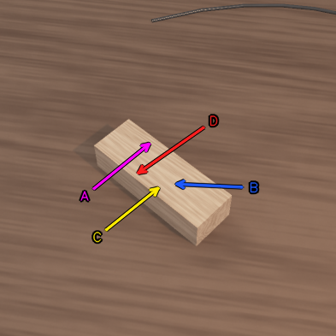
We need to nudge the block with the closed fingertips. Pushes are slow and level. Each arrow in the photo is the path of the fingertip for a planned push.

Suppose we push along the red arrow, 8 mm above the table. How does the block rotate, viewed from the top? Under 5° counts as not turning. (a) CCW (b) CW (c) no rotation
a

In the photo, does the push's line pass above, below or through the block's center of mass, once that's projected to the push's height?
Above it

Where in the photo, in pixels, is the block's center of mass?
[160, 179]

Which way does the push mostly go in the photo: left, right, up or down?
left

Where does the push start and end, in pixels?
From [203, 127] to [138, 172]
